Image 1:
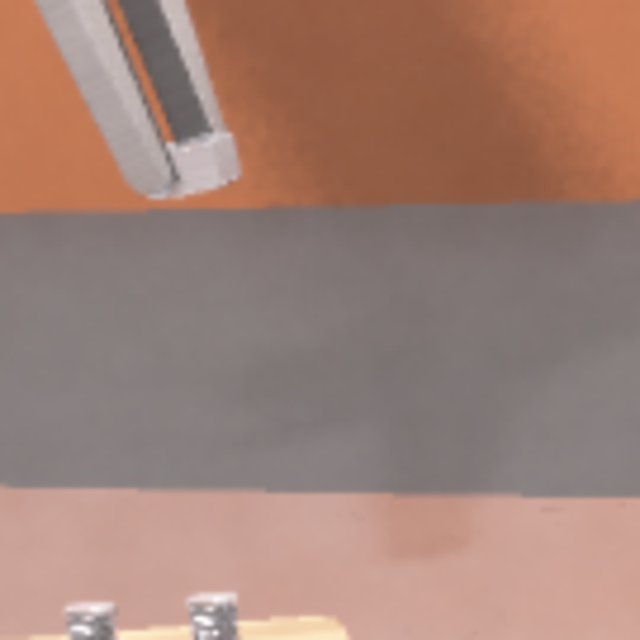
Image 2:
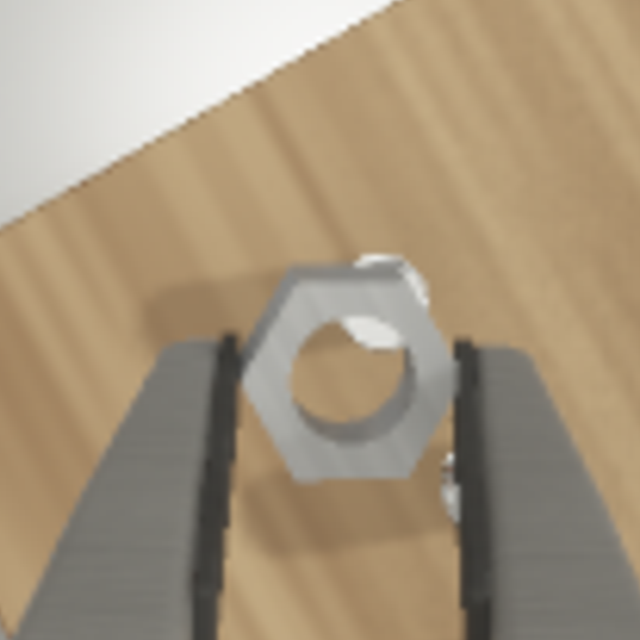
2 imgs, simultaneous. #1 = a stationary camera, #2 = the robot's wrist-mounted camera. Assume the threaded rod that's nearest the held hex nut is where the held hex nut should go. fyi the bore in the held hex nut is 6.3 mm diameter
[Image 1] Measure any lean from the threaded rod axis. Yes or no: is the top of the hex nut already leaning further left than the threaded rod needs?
yes
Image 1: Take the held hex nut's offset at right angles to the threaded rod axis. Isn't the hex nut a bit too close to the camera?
No
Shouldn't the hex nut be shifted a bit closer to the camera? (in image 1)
Yes
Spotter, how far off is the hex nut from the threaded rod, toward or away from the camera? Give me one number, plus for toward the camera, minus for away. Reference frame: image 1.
-2.2 mm
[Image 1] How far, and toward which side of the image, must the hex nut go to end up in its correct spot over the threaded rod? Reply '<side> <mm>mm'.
left 1.2mm
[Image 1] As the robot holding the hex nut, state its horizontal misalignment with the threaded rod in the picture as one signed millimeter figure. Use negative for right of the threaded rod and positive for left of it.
-1.2 mm
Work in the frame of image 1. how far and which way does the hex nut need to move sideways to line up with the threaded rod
1.2 mm left
